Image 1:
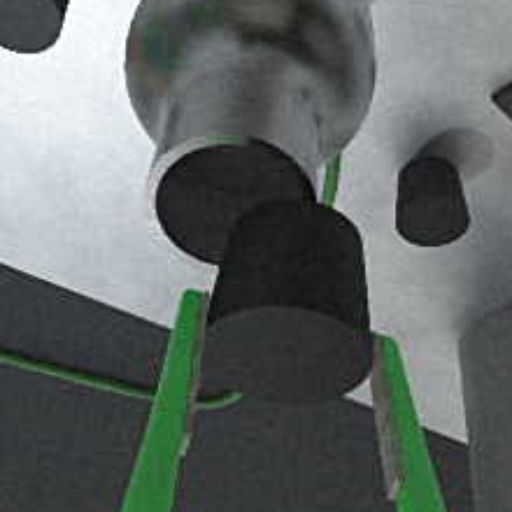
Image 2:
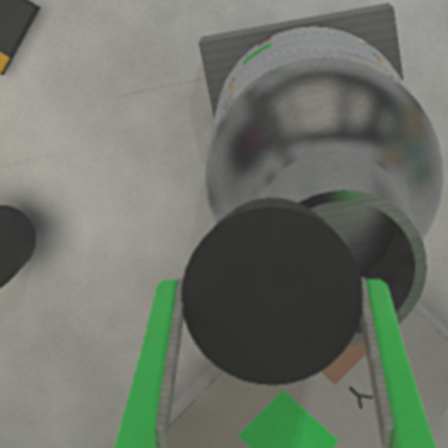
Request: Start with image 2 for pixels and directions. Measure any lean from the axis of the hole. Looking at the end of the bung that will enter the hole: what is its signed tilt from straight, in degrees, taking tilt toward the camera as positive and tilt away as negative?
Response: -11.5°
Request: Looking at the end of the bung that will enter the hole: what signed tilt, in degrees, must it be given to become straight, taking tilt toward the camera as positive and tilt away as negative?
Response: 11.5°
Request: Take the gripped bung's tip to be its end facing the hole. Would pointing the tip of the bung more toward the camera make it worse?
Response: No
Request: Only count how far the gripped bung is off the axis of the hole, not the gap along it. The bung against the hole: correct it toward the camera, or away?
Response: away
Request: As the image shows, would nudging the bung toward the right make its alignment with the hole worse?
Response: No
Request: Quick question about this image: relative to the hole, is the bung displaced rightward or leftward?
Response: It's displaced leftward.
